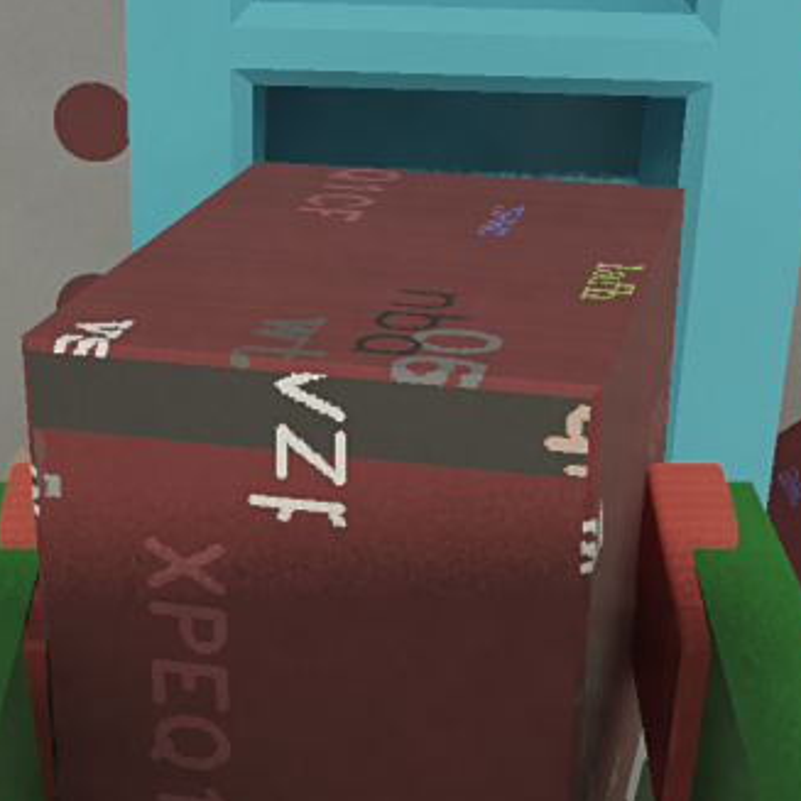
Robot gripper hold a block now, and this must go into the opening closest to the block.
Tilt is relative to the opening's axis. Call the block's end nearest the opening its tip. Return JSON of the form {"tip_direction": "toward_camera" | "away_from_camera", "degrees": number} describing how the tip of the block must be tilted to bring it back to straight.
{"tip_direction": "toward_camera", "degrees": 4}

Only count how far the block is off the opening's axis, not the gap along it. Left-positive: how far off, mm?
1 mm

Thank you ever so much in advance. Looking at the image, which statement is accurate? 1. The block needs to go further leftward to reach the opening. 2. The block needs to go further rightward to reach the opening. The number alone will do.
2

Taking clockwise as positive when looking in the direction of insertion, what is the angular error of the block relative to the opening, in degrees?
-2°

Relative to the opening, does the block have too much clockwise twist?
No.

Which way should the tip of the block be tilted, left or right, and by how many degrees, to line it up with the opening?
Left, 14 degrees

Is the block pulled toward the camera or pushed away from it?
pushed
